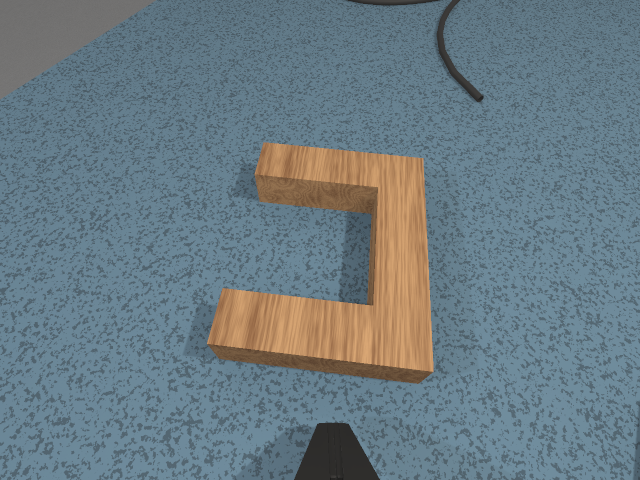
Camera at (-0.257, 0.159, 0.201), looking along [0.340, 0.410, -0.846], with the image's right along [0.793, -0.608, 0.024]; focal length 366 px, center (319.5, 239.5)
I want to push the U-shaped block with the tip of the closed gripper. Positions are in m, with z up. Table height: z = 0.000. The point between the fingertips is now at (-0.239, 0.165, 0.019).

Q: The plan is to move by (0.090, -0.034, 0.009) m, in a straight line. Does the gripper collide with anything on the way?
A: No

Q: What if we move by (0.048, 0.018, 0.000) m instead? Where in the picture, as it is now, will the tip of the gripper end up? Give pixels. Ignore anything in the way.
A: (385, 333)
